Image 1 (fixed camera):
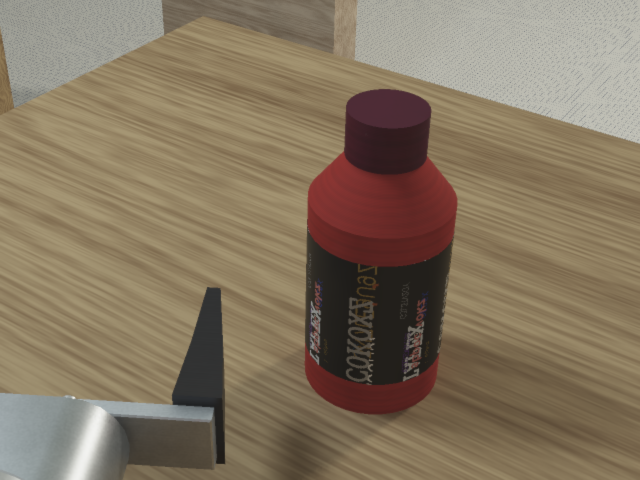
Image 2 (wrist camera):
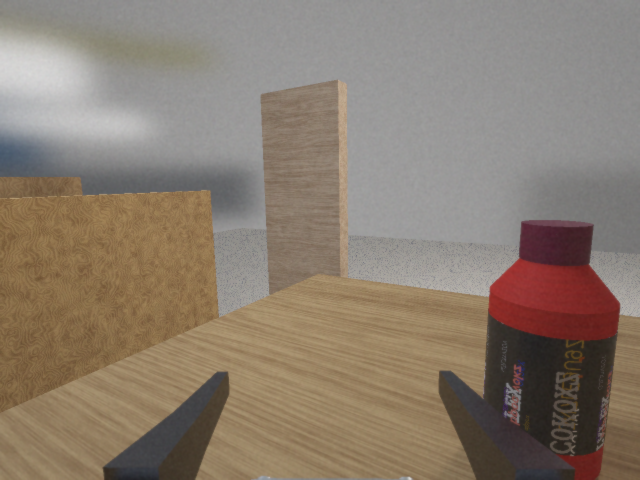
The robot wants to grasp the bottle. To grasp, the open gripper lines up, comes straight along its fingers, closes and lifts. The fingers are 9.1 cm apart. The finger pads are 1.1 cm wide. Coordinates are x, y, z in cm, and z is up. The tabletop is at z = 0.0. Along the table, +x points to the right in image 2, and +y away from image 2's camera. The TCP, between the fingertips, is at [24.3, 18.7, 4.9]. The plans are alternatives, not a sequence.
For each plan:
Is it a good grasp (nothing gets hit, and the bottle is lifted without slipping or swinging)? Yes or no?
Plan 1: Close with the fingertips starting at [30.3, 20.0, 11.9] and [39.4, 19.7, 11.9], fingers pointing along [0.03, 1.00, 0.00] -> No
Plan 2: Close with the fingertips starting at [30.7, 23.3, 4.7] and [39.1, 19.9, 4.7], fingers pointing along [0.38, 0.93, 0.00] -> Yes
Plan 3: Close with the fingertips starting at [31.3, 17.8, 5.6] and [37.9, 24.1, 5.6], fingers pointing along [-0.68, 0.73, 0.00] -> Yes
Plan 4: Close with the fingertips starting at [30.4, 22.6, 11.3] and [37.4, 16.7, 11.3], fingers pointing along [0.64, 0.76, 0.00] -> No
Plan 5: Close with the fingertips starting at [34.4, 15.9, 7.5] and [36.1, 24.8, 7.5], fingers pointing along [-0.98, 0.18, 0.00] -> Yes
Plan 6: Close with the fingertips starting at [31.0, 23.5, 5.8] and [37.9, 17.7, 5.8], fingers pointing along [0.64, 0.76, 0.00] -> Yes
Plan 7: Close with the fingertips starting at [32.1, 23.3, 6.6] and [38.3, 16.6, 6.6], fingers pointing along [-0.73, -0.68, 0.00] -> Yes
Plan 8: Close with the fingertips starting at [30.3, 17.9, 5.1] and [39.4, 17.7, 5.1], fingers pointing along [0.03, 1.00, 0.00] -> No
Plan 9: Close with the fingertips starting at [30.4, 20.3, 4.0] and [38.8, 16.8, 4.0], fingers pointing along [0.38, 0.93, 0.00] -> No
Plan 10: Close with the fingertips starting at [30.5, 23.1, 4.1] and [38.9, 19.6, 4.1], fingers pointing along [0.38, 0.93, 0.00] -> Yes
